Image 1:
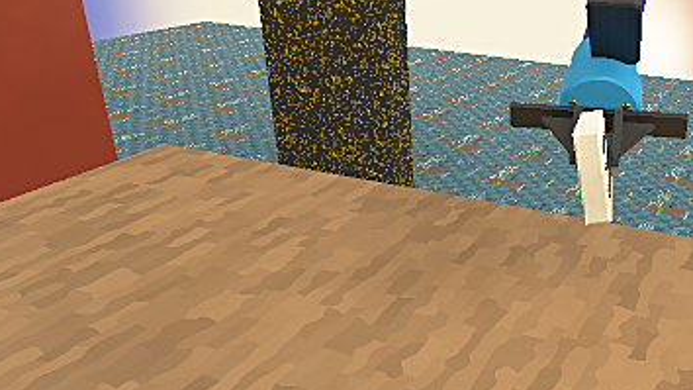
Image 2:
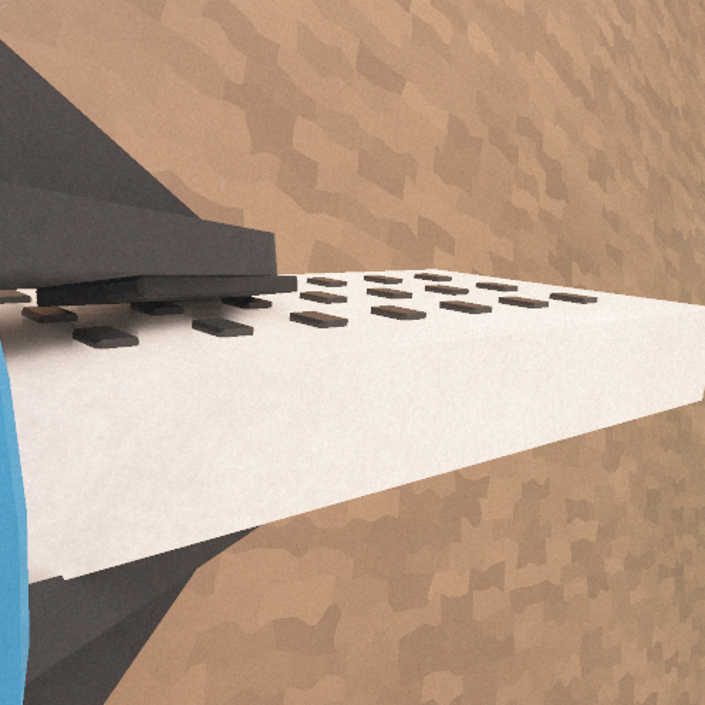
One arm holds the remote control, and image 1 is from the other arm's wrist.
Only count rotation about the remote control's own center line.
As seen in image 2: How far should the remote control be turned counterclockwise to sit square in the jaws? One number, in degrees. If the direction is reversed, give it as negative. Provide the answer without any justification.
12

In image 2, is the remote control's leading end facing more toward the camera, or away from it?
Away

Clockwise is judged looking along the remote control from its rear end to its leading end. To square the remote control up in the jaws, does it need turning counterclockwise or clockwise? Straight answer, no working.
Counterclockwise
